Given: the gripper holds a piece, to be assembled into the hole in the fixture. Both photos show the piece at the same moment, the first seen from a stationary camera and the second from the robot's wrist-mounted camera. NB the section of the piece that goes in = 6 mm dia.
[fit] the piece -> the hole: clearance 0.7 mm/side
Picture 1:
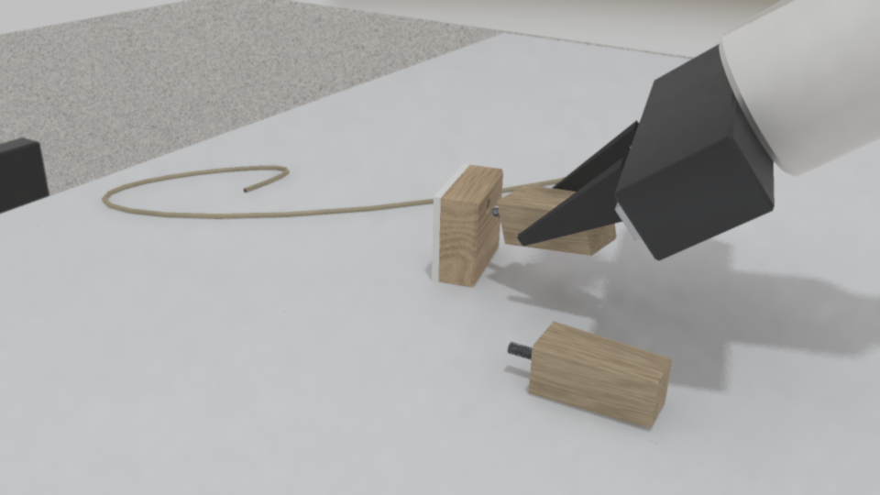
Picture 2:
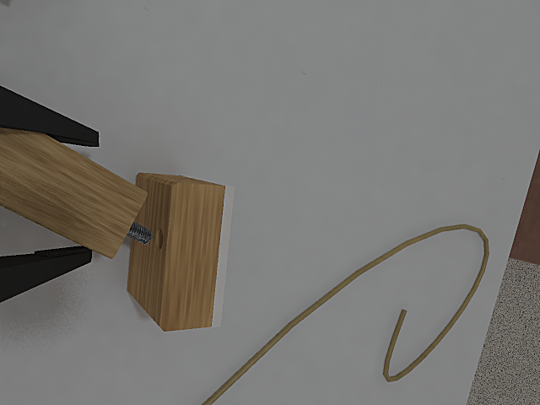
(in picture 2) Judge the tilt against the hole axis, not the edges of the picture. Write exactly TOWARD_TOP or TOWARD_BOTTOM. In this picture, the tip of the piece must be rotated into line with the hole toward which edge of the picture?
TOWARD_TOP

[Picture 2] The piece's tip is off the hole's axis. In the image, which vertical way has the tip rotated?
Down

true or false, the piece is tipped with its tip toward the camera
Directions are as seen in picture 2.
false

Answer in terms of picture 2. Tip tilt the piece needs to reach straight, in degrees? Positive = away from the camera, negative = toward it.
-17.9°

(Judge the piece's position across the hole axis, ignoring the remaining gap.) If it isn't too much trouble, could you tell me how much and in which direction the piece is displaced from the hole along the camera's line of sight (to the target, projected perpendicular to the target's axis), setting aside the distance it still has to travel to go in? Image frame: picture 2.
2.6 mm away from the camera

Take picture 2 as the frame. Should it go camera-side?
Yes.
